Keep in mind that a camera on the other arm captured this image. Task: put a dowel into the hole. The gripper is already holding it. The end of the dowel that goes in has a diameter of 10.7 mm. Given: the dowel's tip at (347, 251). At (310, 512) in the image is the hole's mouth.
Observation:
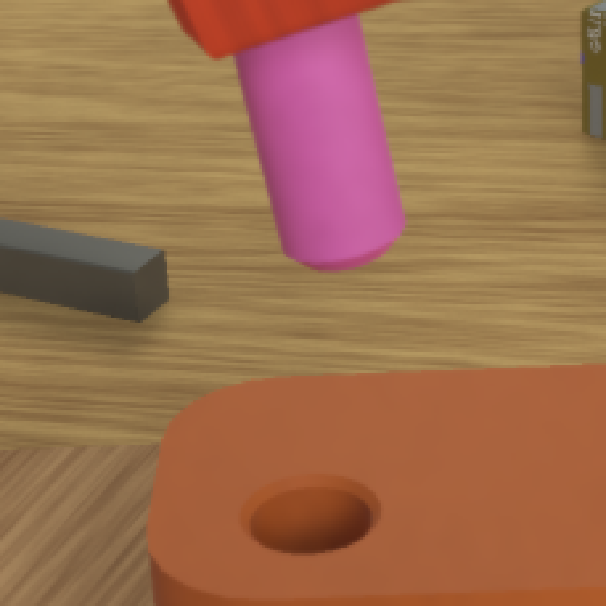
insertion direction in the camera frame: [0.05, 0.92, 0.39]
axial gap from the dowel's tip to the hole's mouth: 27.0 mm
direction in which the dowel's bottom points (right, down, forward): [0.22, 0.92, 0.34]
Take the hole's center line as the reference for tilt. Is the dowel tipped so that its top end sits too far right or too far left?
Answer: left
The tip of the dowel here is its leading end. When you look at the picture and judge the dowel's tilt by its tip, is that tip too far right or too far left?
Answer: The tip is too far right.
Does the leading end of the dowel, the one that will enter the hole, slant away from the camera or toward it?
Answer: toward
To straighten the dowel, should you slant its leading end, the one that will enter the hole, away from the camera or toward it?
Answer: away
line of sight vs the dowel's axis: 67°
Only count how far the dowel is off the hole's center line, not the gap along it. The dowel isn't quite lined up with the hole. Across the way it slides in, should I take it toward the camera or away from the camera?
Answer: away
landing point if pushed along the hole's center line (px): (363, 521)
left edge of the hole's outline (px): (249, 516)
